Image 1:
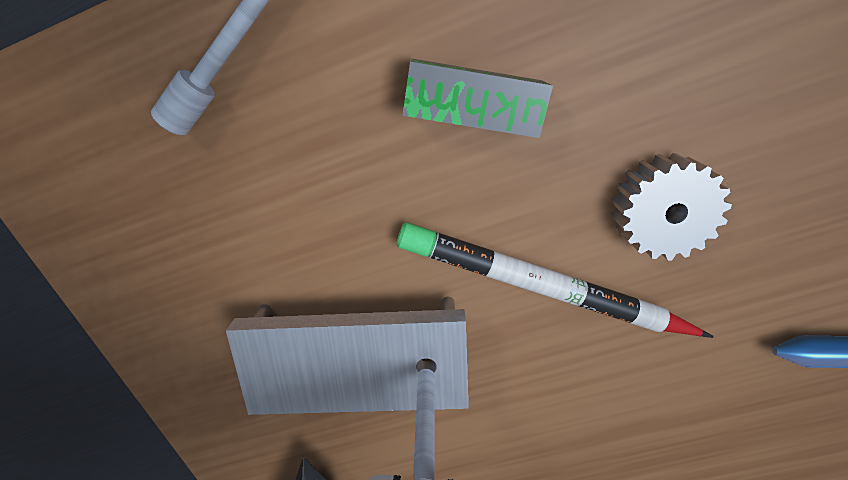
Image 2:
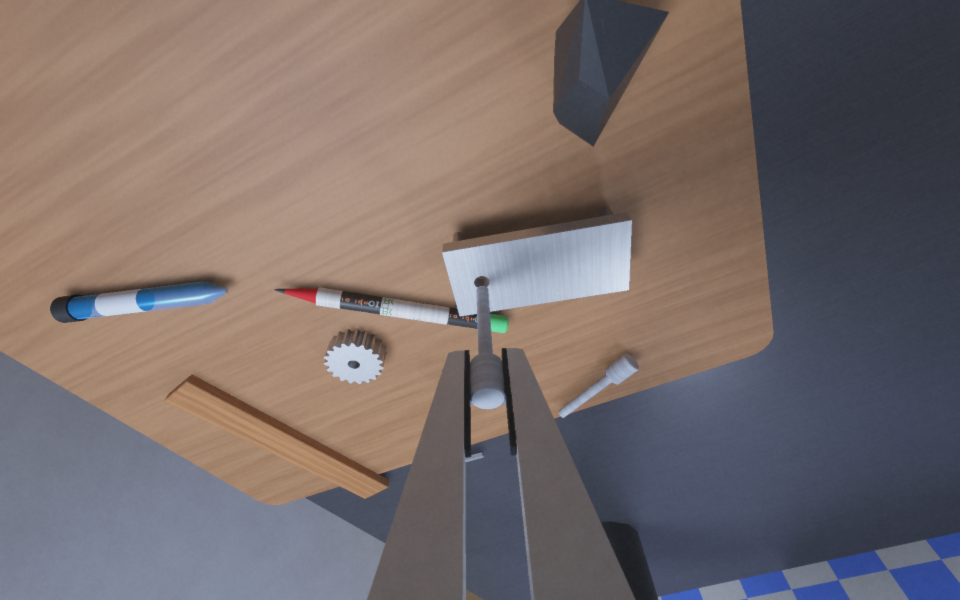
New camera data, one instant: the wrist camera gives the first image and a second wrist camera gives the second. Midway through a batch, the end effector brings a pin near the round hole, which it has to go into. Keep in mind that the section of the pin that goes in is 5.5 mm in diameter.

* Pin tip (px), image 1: [426, 375]
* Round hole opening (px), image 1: [426, 366]
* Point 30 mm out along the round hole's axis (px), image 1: [424, 435]
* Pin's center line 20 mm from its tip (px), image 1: [425, 421]
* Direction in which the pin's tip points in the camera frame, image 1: [0.03, -0.40, 0.92]
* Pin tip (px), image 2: [482, 290]
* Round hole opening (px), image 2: [481, 282]
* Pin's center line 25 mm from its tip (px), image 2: [484, 328]
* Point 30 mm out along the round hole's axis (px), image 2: [484, 326]
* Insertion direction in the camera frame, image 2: [-0.03, -0.62, 0.79]
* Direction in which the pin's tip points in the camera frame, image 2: [-0.03, -0.62, 0.79]
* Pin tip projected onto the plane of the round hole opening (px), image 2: [482, 283]
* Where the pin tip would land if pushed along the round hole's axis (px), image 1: [426, 365]
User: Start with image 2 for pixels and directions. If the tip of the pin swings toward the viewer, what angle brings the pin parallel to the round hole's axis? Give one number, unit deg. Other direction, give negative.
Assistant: 0
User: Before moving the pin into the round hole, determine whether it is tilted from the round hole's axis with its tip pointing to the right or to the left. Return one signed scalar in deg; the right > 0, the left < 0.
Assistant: 0
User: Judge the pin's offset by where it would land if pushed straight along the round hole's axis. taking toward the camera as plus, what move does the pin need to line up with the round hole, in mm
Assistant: +0.7 mm
